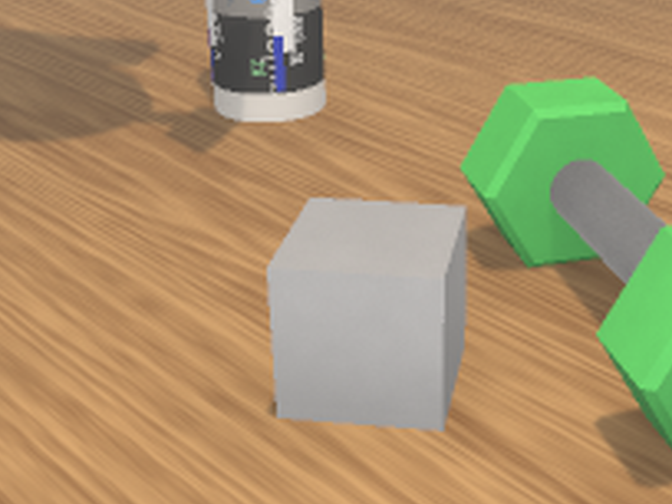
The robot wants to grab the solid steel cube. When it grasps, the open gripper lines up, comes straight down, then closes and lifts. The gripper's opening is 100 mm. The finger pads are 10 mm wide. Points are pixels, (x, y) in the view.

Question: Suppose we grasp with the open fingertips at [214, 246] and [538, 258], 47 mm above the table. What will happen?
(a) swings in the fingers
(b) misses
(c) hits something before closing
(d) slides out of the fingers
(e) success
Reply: e
